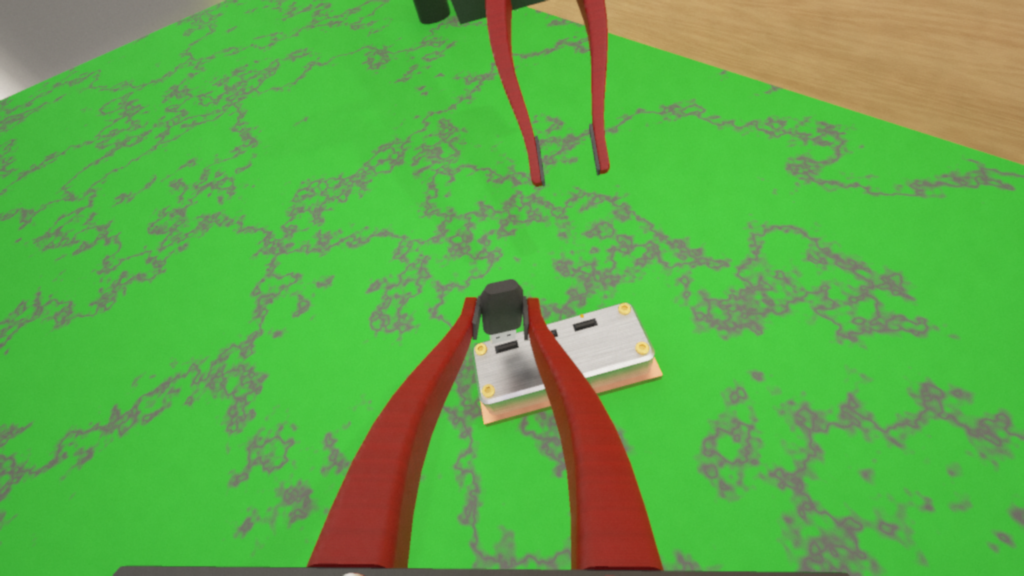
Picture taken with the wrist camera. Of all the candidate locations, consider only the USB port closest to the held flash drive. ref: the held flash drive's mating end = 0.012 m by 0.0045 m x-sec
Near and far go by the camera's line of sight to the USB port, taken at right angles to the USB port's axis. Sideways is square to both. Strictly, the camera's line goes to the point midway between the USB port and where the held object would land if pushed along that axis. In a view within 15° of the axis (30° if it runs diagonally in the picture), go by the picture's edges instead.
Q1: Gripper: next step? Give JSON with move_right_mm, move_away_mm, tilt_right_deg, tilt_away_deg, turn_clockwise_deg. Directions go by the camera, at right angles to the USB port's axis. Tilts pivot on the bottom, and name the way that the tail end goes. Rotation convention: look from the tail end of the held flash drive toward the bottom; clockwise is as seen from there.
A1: {"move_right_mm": 0.0, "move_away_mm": 0.8, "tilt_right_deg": -10, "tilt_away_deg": 6, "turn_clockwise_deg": 3}
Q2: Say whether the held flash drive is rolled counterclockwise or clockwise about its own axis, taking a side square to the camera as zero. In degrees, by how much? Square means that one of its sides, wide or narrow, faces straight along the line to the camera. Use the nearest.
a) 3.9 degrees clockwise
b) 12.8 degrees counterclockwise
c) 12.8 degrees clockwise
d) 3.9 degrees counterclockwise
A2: b
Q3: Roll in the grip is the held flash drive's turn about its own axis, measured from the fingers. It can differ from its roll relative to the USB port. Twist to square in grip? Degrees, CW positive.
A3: +15.0°
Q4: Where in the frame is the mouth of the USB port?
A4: (506, 346)
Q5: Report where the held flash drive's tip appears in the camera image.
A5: (502, 337)
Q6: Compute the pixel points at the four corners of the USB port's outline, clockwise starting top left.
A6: (494, 346), (517, 339), (519, 347), (495, 354)
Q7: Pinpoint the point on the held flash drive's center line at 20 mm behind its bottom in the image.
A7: (502, 317)
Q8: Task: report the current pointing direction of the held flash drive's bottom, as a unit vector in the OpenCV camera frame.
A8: [-0.01, 0.56, 0.83]
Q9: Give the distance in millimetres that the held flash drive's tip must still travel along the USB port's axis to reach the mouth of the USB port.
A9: 11.3 mm
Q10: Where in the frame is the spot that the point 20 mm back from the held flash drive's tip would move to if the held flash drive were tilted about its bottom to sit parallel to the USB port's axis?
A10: (493, 316)
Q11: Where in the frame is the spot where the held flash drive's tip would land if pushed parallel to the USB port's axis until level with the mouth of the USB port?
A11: (507, 348)
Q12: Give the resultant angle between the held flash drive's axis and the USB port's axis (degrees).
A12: 11.8
